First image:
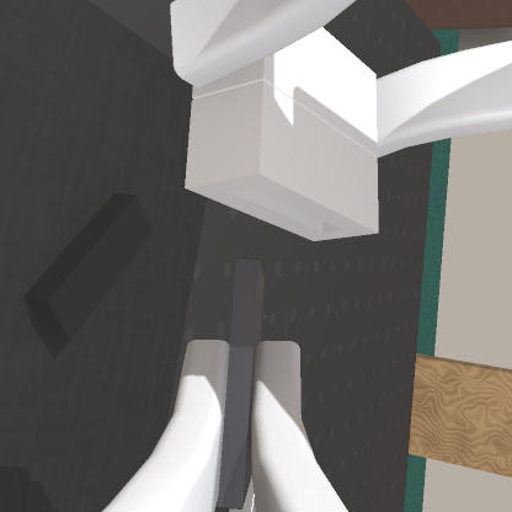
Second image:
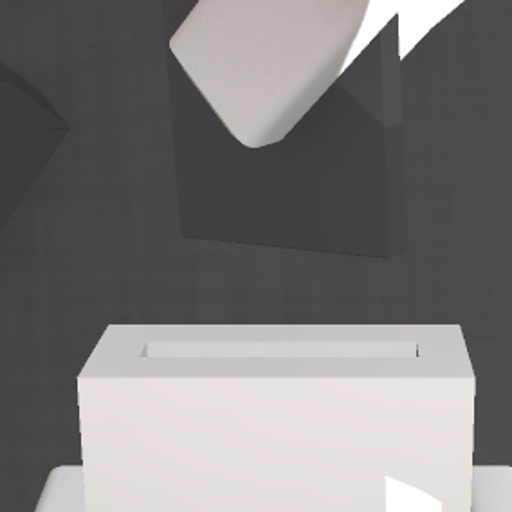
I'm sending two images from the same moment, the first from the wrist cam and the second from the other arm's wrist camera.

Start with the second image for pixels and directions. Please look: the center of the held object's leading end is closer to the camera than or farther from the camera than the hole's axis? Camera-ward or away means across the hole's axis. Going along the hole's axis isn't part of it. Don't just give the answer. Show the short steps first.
The second image: leading end at (288, 244), hole at (280, 349)
The first image: leading end at (251, 268), hole at (290, 212)
Let g be the gap along the axis, d the offset away from the second image's camera, and s the offset to the right in the second image
s ≈ 1.0 mm
In the second image it looks 11.6 mm out along the axis: 0.92 g + 0.38 d = 11.6
In the first image it looks -6.6 mm across the axis (right is positive): -0.8 d - 0.6 s = -6.6
Solving: g = 9.5 mm, d = 7.5 mm
Answer: farther
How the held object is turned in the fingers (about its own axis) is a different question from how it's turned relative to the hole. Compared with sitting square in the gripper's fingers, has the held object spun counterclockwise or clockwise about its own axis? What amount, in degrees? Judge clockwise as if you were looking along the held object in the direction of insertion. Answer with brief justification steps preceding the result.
Across its leading end, its midline runs from (191, 234) to (399, 255)
Square in the fingers, that would run from (191, 234) to (399, 255)
So it's rolled about 0°
Answer: 0°
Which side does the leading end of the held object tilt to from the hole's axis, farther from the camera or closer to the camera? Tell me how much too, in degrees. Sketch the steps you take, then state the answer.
If it were straight, the held object would be seen about 73° from end-on
It's seen about 77° from end-on
Its back end leans 77 - 73 = 4° farther from the camera, so its leading end points closer to the camera
Answer: 4° closer
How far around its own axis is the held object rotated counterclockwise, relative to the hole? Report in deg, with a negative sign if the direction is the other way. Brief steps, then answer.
Across its leading end, its midline runs from (191, 234) to (399, 255)
Matched to the hole, that would run from (159, 250) to (417, 237)
So it's rolled about 34° clockwise
Answer: -34
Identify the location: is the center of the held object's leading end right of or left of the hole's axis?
right
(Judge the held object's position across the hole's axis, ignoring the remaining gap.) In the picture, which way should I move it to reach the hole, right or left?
left
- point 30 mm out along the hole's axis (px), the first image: (285, 391)
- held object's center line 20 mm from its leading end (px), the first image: (243, 387)
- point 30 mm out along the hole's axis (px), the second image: (276, 69)
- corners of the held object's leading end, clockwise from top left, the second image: (181, 237), (201, 231), (408, 251), (390, 259)
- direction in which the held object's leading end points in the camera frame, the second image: [0.05, 0.98, 0.17]
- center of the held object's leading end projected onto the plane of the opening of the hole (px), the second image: (289, 323)
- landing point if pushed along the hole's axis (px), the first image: (254, 217)
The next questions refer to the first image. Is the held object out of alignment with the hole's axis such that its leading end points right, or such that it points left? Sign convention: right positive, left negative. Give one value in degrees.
1
